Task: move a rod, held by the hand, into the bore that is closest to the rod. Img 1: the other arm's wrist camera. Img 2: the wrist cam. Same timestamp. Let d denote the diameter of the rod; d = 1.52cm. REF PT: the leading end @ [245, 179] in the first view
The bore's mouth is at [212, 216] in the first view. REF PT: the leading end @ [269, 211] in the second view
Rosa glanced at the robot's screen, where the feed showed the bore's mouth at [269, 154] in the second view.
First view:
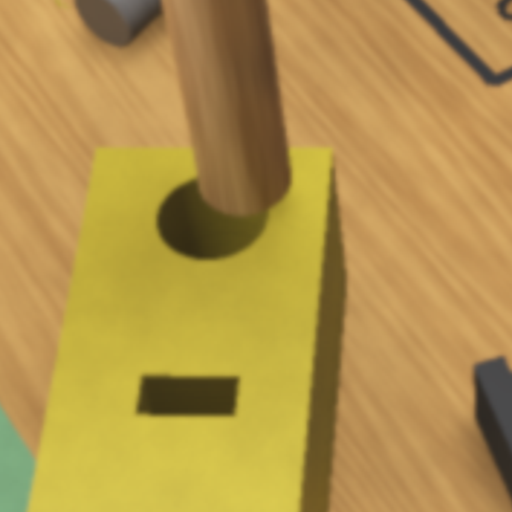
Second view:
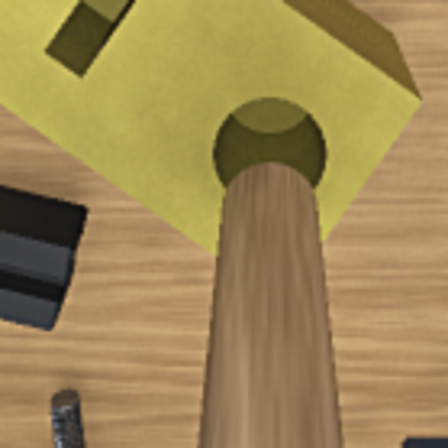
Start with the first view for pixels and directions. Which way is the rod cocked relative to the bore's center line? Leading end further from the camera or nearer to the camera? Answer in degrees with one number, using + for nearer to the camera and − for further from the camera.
0
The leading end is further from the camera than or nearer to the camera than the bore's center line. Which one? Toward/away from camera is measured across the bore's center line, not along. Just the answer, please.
Further
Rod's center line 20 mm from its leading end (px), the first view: [230, 92]
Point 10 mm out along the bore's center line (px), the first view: [204, 175]
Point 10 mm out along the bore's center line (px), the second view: [270, 183]
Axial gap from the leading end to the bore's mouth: 4.6 mm
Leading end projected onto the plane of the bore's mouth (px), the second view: [269, 197]
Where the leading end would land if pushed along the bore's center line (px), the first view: [249, 198]
